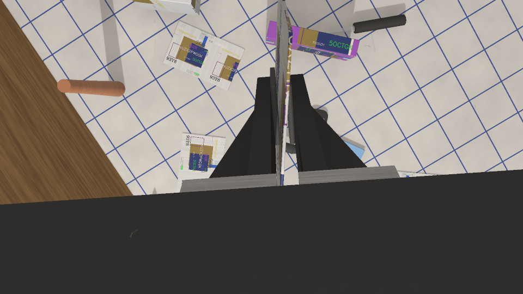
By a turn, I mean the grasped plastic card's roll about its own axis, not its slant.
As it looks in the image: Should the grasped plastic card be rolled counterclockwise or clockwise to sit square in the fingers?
counterclockwise
